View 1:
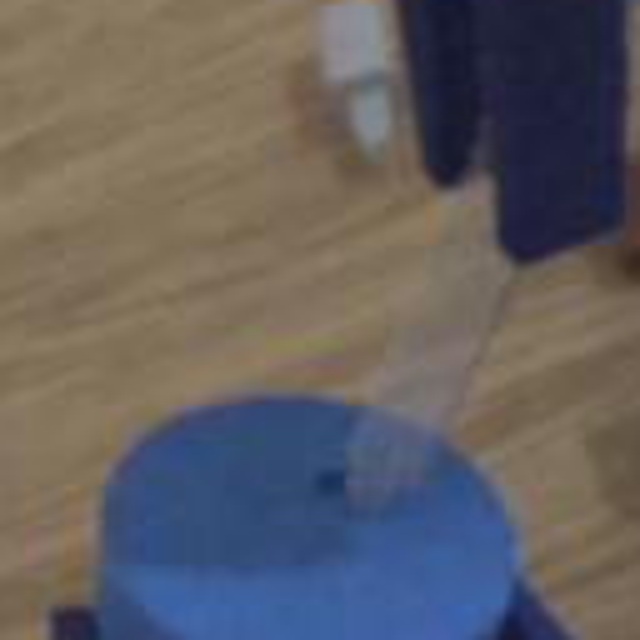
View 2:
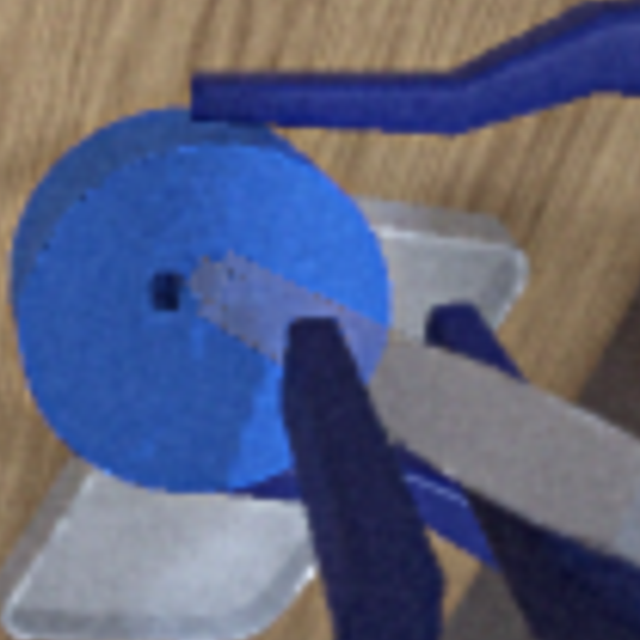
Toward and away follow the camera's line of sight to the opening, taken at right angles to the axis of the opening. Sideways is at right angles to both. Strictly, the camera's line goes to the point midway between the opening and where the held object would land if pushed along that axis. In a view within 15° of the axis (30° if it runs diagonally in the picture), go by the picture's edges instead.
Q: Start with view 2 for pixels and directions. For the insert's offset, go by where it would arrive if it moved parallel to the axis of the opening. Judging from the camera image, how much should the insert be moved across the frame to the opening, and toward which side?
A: 4 mm toward the left
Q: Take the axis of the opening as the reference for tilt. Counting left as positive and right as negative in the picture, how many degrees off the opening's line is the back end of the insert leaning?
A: -11°
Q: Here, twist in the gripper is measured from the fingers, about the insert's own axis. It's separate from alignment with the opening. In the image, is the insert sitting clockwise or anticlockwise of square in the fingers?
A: clockwise
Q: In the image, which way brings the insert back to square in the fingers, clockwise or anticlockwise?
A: anticlockwise
